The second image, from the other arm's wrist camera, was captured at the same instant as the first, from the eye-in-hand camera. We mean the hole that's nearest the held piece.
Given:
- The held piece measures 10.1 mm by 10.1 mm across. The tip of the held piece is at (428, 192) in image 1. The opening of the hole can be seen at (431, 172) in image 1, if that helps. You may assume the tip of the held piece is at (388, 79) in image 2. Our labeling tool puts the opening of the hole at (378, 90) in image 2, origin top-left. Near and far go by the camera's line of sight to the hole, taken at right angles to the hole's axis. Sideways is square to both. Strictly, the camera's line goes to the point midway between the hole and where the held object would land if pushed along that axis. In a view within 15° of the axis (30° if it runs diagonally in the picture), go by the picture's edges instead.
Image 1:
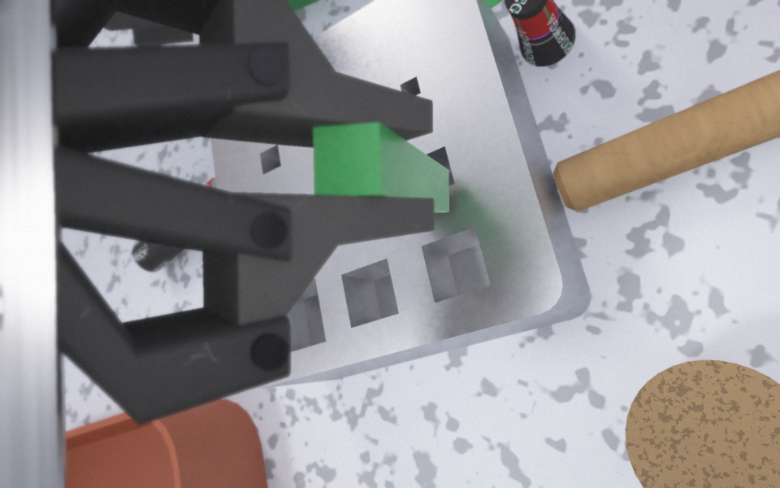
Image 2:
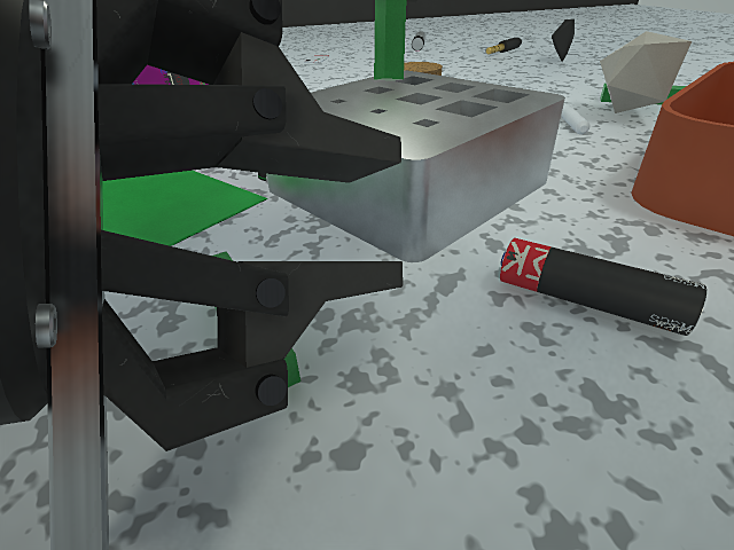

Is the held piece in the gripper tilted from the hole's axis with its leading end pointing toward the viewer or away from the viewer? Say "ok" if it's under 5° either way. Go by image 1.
Away
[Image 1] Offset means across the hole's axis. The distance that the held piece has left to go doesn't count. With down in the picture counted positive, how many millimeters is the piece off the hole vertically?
4 mm
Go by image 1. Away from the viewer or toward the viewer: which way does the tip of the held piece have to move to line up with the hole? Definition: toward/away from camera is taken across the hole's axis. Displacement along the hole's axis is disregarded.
Away
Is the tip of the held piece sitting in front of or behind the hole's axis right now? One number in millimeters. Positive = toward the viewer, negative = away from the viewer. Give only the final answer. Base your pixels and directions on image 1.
4
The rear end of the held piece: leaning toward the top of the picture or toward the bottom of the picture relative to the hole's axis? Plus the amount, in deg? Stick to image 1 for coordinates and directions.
1° down
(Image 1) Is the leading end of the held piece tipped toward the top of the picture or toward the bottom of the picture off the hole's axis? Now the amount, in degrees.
1° up
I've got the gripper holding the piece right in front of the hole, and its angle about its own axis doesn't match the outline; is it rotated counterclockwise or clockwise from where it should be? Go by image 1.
It's rotated 17° clockwise from where it should be.
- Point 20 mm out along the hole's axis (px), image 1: (392, 147)
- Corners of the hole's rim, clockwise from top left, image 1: (409, 161), (444, 146), (454, 183), (417, 198)
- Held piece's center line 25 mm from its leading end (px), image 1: (401, 181)
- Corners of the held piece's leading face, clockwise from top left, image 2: (373, 79), (384, 78), (403, 79), (392, 80)
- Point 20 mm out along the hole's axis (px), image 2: (377, 41)
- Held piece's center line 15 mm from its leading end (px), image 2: (389, 43)
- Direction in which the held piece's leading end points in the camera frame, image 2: [-0.01, 0.94, 0.35]
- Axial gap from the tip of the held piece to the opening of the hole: 4 mm
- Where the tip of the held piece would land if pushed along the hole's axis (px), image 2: (388, 87)
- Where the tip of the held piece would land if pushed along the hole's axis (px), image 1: (434, 195)
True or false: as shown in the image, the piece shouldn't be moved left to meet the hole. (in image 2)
False
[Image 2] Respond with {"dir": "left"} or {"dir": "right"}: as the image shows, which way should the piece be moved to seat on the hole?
{"dir": "left"}
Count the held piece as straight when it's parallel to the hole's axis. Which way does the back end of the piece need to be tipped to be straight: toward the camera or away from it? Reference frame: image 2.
The back end needs to be tipped toward the camera.
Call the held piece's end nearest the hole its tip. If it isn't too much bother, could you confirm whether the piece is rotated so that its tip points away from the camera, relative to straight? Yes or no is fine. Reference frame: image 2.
No
